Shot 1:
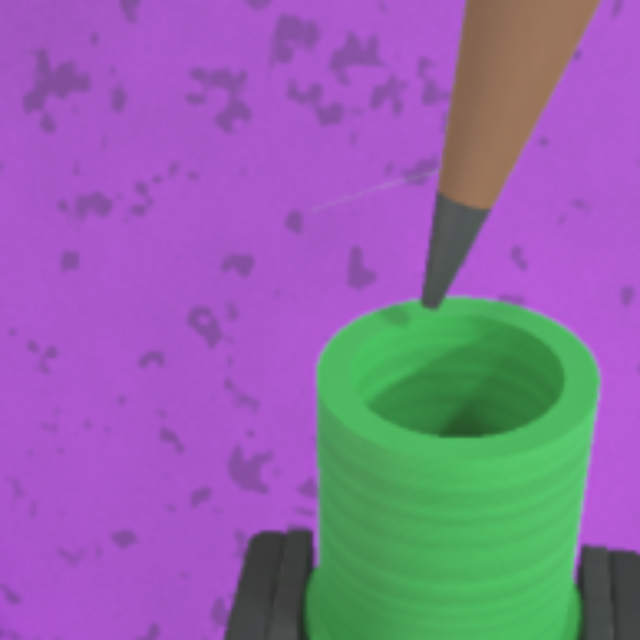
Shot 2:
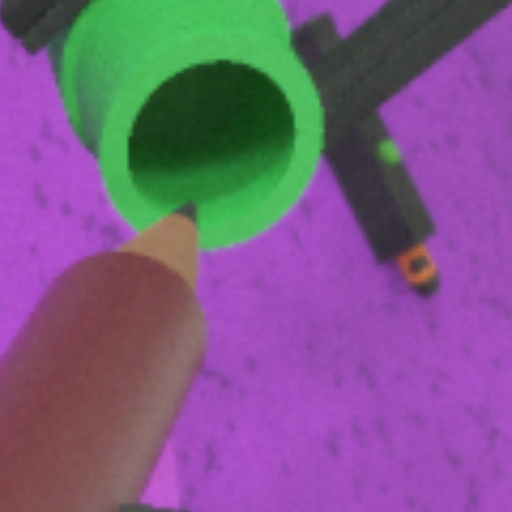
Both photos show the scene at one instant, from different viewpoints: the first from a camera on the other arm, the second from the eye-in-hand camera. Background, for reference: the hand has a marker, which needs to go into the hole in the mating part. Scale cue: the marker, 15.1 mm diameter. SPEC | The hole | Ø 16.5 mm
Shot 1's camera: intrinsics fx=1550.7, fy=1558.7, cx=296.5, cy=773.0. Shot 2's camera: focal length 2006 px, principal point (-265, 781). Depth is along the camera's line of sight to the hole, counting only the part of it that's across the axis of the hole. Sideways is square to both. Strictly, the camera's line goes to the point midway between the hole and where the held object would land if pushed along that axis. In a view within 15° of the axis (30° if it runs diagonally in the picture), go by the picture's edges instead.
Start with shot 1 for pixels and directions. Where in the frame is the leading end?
(429, 306)
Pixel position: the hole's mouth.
(457, 373)
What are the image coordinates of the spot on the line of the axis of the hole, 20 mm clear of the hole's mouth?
(474, 118)
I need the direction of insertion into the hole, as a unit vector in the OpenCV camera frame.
[0.02, 0.67, 0.75]
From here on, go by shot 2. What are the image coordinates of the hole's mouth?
(211, 145)
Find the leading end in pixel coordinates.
(190, 208)
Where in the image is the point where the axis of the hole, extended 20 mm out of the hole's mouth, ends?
(246, 219)
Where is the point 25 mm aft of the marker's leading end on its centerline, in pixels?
(141, 296)
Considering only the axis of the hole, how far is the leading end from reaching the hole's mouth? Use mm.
3 mm
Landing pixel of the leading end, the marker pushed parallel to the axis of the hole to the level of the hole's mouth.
(186, 199)
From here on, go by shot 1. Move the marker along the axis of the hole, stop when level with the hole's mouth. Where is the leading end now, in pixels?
(428, 334)
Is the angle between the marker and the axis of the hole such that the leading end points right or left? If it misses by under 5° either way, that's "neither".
Left
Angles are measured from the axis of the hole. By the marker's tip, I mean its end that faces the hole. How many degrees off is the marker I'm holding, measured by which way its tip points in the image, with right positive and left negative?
-15°
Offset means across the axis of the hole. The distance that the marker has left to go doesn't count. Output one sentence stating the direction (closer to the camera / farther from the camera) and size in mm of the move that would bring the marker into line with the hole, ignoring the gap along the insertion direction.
Move it 5 mm closer to the camera.
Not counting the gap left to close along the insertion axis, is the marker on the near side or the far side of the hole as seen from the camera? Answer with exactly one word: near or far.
far
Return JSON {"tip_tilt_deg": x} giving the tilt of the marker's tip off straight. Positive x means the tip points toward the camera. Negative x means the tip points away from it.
{"tip_tilt_deg": 12}
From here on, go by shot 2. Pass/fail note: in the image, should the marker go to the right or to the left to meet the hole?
To the right
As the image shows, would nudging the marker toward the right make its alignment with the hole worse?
No
